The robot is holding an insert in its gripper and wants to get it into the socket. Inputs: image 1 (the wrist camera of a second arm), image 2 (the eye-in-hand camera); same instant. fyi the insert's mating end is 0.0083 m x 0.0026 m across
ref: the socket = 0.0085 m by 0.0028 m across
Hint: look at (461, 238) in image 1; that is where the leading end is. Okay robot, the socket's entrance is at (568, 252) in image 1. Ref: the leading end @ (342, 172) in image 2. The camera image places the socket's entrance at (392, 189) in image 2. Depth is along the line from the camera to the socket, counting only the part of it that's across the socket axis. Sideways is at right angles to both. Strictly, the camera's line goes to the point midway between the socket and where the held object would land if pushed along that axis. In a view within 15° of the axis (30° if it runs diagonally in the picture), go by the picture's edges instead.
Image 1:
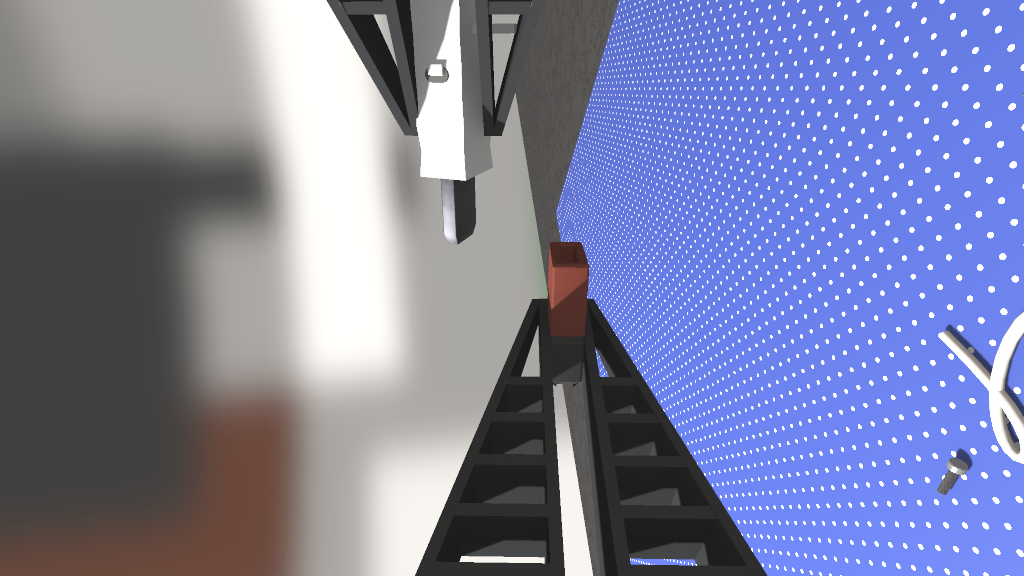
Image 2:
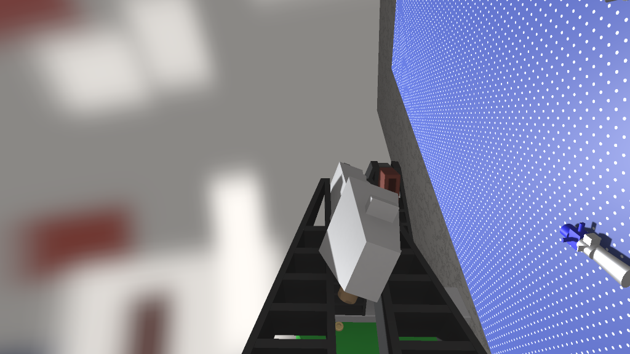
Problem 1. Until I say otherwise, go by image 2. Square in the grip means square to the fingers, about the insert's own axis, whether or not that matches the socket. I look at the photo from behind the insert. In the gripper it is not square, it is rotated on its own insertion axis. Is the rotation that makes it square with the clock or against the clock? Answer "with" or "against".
against
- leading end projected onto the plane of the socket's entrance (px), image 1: (461, 239)

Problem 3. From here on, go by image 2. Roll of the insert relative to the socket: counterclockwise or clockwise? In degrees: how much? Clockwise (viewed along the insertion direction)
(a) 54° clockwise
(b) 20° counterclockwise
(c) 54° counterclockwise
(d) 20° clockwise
d

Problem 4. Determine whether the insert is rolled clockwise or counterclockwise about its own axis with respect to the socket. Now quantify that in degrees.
20° clockwise

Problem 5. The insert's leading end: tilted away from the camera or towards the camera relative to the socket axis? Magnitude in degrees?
0°

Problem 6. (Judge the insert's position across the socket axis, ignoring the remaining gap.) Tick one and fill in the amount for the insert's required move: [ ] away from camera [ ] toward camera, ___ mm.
Away from camera, 15 mm

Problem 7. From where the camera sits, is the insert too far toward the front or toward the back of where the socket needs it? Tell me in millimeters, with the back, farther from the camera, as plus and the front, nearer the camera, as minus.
-15 mm
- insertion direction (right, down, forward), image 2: [0.02, -0.25, 0.97]
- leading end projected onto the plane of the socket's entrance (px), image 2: (342, 172)
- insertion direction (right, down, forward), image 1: [0.00, 0.91, 0.42]
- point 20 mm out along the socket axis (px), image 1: (574, 131)
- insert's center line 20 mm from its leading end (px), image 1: (455, 124)
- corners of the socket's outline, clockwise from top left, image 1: (558, 244), (574, 244), (579, 261), (561, 261)
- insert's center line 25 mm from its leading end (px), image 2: (348, 192)
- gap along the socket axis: 0.000 m
